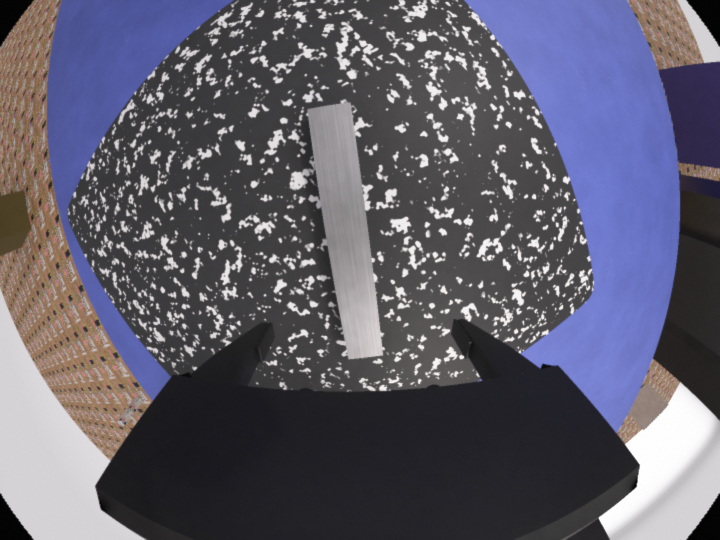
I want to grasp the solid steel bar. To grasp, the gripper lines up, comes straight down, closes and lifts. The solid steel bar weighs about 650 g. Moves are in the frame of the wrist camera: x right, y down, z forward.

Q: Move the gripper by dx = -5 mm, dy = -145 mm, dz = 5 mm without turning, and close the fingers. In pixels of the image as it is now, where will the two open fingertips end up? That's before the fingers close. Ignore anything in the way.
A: (281, 93) and (429, 91)

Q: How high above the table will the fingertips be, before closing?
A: 14 mm

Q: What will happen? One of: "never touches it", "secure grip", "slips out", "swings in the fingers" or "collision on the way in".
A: never touches it

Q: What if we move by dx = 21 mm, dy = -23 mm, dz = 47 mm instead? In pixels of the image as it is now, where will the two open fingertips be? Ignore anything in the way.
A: (323, 282) and (457, 280)
